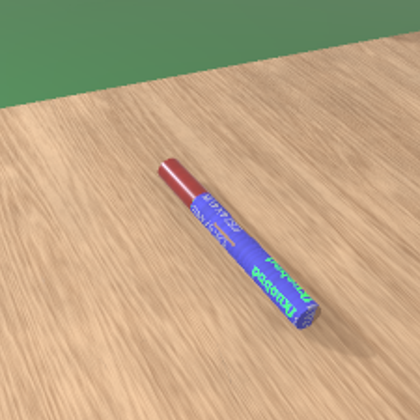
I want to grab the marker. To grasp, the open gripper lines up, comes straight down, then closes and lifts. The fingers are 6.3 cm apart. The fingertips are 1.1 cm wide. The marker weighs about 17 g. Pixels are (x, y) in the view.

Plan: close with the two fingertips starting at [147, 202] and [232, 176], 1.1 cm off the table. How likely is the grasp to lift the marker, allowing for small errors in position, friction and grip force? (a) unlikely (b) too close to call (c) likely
b
